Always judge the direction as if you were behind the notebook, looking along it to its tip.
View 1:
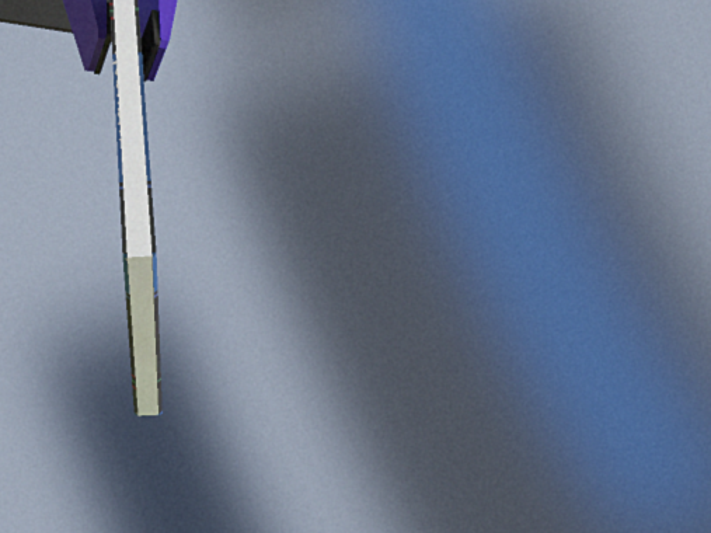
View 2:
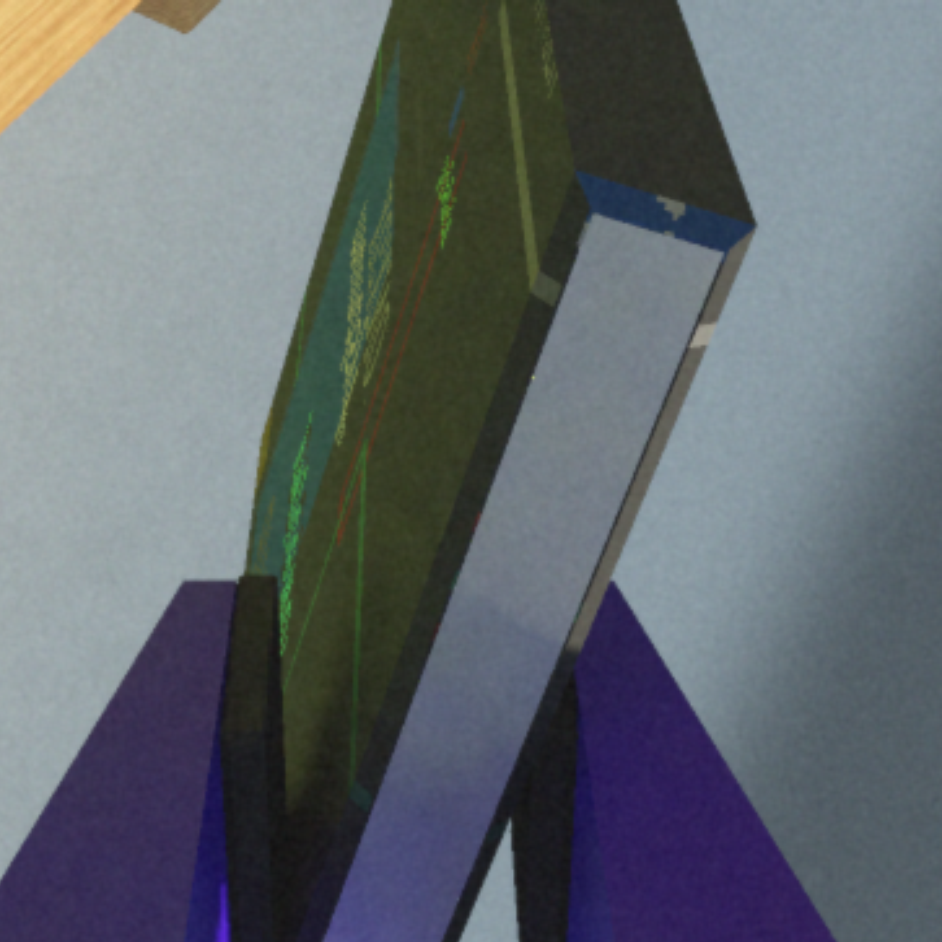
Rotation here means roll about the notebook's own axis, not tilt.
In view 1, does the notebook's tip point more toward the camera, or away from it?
Toward

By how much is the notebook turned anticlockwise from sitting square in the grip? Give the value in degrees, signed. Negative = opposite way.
-17

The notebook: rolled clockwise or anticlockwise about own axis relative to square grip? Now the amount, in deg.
Clockwise, 17 degrees
